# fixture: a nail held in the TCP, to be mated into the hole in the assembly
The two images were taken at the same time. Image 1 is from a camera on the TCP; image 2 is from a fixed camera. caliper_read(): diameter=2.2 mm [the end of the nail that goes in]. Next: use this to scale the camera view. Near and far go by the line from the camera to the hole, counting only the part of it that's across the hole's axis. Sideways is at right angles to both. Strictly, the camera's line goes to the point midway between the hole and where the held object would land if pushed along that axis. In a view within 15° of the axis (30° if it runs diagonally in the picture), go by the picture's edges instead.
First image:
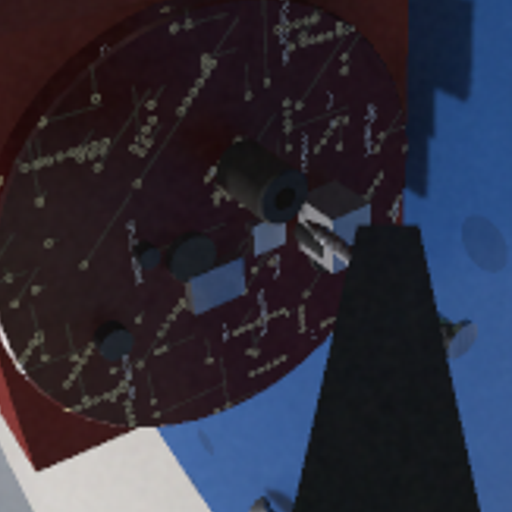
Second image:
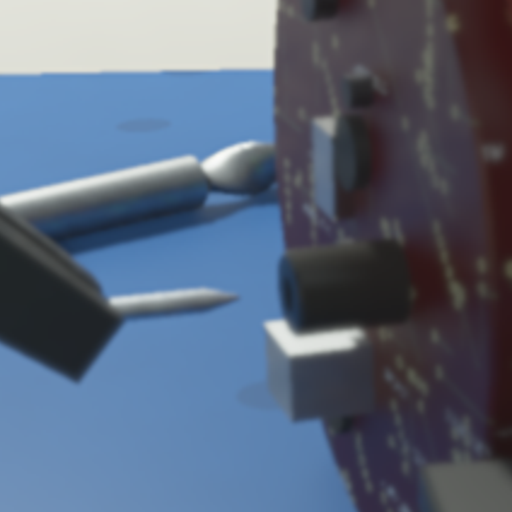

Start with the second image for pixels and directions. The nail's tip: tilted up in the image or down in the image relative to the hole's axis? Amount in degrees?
down, 1 degree
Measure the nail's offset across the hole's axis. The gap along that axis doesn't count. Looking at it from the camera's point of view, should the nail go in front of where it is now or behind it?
front
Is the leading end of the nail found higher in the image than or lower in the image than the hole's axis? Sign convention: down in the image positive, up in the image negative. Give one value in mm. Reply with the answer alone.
-0.3
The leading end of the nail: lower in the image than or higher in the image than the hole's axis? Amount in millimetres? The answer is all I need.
higher, 0.3 mm
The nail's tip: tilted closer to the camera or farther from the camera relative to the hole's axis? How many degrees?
closer, 3 degrees
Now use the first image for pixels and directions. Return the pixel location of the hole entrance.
[285, 198]
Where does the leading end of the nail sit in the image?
[305, 219]
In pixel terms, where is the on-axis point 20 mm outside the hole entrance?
[382, 268]
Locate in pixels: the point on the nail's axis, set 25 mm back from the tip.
[436, 322]
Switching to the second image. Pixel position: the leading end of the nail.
[239, 297]
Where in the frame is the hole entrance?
[287, 294]
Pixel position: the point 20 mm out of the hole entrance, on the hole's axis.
[82, 320]
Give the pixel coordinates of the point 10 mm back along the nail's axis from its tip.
[136, 308]
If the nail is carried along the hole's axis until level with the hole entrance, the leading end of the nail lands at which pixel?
[284, 291]
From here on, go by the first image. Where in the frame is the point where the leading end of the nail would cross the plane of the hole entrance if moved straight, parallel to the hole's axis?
[285, 205]
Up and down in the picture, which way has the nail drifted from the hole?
Down
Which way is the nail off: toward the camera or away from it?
Away from the camera, 0.9 mm.
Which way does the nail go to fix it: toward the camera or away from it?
Toward the camera, 0.9 mm.
